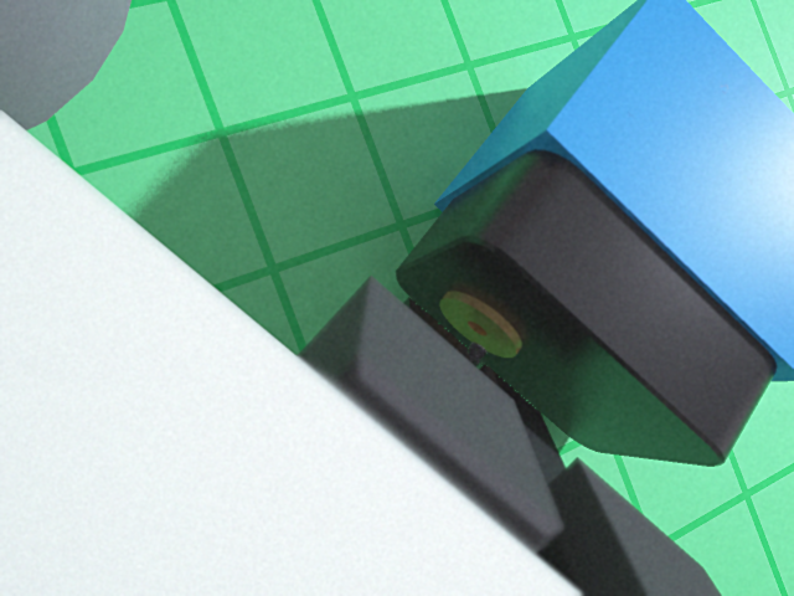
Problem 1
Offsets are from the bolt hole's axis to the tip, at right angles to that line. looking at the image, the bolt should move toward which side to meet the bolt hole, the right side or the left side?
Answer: the left side

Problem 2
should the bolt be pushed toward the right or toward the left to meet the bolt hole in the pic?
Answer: toward the left
